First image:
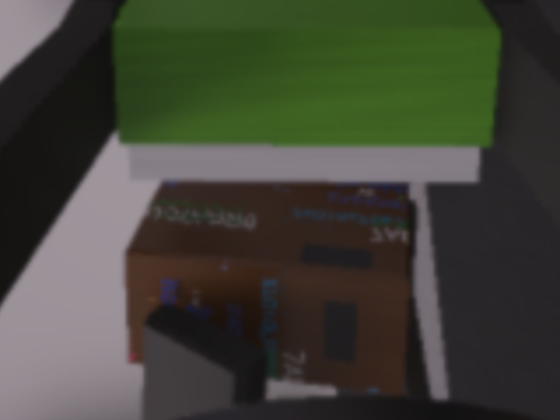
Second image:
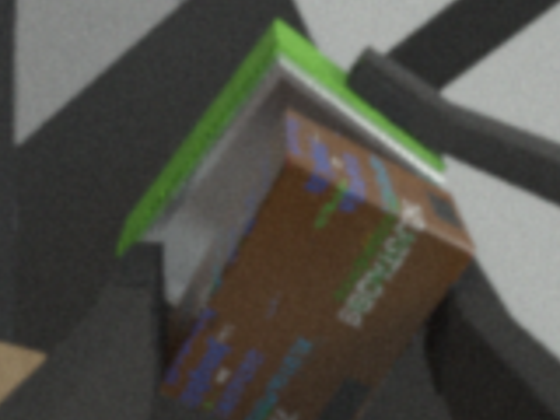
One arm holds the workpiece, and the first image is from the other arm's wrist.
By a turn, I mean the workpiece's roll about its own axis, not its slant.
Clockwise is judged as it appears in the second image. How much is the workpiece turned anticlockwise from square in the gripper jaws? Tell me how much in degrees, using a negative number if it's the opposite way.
-27
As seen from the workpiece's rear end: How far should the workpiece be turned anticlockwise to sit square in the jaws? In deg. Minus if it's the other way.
27
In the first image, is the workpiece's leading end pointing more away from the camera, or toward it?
Toward
